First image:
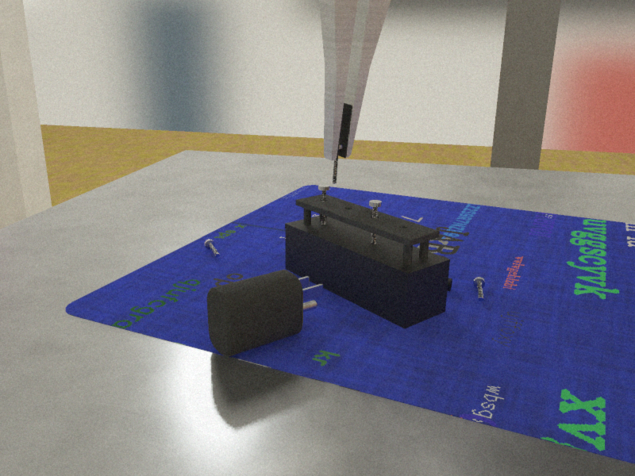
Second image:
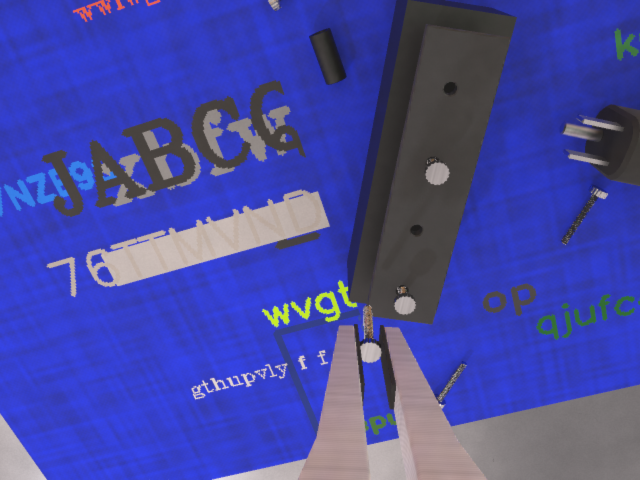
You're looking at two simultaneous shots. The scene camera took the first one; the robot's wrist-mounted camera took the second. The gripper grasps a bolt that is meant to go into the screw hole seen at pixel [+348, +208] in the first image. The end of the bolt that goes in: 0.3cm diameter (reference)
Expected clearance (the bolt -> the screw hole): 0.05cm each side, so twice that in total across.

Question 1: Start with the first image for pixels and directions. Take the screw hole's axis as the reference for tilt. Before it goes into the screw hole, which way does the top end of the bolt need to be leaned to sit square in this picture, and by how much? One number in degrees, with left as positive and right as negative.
3°

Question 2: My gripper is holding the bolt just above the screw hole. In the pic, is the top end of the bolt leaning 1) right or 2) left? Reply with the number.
1

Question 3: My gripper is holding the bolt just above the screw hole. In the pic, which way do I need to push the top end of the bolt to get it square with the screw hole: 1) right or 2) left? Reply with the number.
2

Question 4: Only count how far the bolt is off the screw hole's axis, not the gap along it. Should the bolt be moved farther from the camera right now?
No

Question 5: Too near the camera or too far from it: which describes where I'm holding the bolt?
Too far from it.

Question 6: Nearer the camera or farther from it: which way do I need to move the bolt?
Nearer the camera.

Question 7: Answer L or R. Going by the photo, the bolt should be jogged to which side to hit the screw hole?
R
